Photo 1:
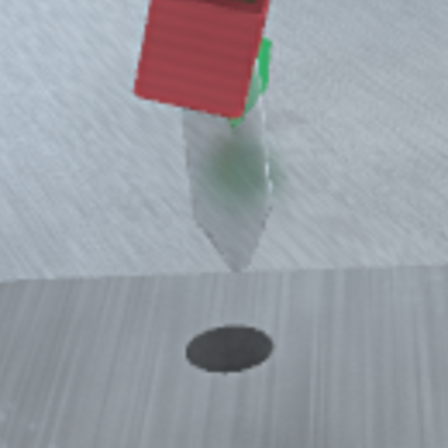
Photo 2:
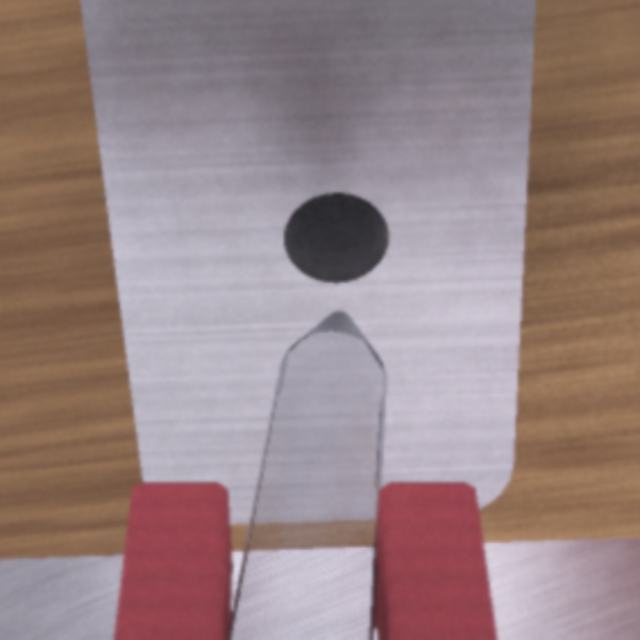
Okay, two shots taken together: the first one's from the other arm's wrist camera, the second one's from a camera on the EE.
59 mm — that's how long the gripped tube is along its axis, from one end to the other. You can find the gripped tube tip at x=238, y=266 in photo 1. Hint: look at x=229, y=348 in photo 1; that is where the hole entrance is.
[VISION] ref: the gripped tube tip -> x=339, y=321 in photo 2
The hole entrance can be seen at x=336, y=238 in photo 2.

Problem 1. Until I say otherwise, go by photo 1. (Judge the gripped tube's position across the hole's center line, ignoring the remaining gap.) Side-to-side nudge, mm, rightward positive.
-2.4 mm
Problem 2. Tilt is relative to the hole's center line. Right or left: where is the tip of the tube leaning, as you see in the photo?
right
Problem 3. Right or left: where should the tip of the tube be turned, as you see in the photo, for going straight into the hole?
left
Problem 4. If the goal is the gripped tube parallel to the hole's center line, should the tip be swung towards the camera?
yes
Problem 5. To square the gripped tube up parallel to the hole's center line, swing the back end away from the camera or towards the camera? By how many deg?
away, 6°
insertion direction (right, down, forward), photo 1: [0.03, 0.91, 0.40]
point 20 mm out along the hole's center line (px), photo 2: x=343, y=330
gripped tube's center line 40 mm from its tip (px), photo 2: x=307, y=586
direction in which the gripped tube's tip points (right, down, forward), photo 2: [0.11, -0.39, 0.91]
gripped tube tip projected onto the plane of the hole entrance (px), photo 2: x=334, y=254
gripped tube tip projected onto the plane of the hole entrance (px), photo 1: x=245, y=349
